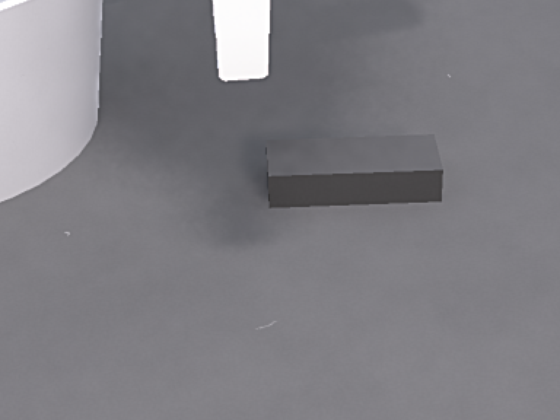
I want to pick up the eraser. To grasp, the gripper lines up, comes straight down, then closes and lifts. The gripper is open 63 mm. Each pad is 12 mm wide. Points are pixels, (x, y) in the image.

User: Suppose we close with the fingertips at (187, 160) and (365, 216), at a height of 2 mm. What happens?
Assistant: It slips out as the fingers close.
